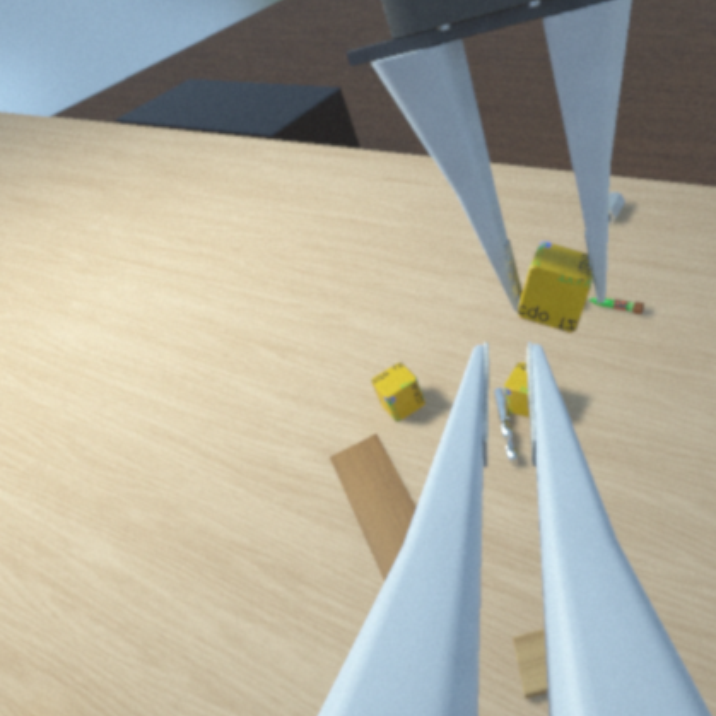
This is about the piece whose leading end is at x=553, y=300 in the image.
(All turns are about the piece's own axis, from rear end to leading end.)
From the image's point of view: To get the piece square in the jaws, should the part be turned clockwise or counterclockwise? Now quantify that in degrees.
Counterclockwise, 27°

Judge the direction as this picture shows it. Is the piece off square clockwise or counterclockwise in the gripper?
Clockwise

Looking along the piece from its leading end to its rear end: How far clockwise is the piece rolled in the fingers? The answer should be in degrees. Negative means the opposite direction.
27
